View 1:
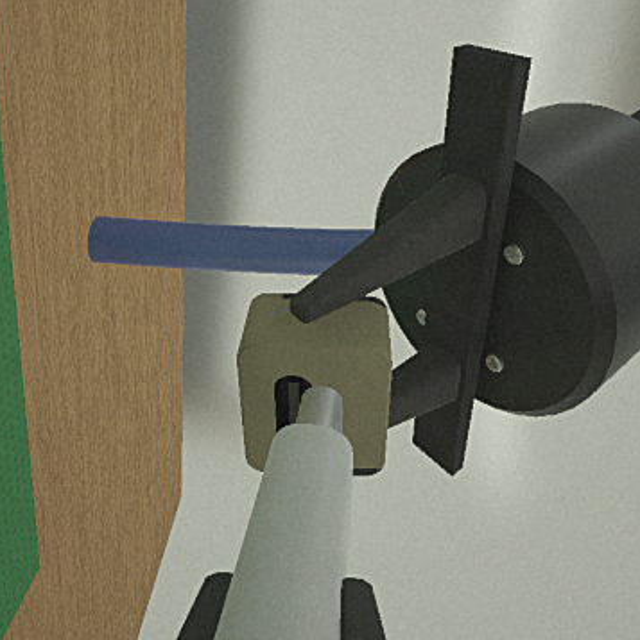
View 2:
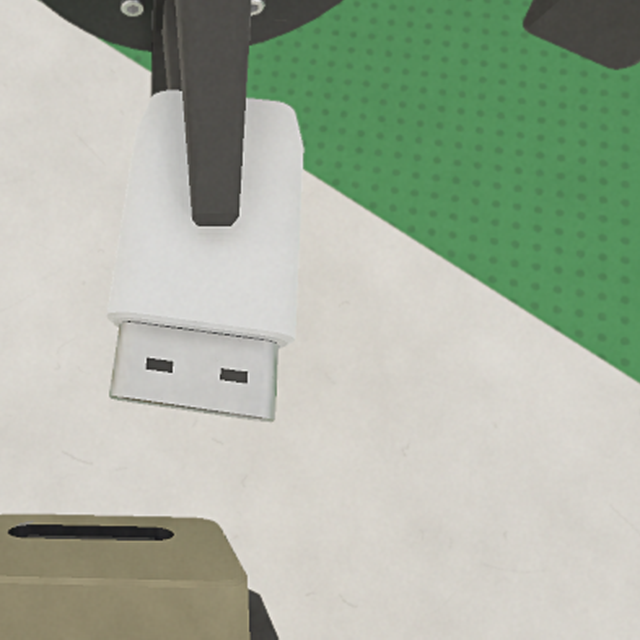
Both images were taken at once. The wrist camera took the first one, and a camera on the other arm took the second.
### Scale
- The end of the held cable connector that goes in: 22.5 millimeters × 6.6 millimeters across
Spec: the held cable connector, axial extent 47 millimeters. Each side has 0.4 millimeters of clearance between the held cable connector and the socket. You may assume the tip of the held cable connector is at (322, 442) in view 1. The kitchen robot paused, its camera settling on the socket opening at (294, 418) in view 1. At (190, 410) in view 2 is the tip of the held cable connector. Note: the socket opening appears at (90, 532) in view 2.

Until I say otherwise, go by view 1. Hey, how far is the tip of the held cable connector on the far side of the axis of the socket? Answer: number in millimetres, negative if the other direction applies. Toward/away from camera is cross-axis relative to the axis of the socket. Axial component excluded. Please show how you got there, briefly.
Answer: View 1: tip at (322, 442), socket at (294, 418)
View 2: tip at (190, 410), socket at (90, 532)
Let g be the gap along the axis, d the offset away from view 1's camera, and s the offset to the right in view 1
s ≈ 5.4 mm
In view 1 it looks 3.1 mm out along the axis: 0.74 g + 0.67 d - 0.02 s = 3.1
In view 2 it looks 13.0 mm across the axis (right is positive): -0.99 d - 0.16 s = 13.0
Solving: g = 17.0 mm, d = -14.0 mm
Answer: -14.0
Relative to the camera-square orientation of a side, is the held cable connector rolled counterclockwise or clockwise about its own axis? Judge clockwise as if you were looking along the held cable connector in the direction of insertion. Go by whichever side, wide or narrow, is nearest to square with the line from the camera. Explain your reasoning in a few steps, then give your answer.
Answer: Across its tip, its midline runs from (302, 440) to (342, 444)
Square to the camera, that would run from (302, 437) to (341, 446)
So it's rolled about 8° counterclockwise
Answer: Counterclockwise
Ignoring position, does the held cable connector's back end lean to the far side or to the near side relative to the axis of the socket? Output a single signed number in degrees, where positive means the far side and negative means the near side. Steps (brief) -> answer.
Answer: If it were straight, the held cable connector would be seen about 50° from end-on
It's seen about 43° from end-on
Its back end leans 50 - 43 = 7° to the near side, so its tip points to the far side
Answer: -7
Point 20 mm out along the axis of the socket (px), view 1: (283, 511)
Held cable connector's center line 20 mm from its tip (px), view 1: (301, 550)
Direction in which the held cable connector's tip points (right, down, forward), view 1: [0.12, -0.36, 0.93]
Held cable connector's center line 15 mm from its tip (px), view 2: (201, 302)
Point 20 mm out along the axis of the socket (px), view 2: (94, 384)
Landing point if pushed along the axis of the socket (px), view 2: (192, 548)
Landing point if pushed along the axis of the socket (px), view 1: (326, 368)
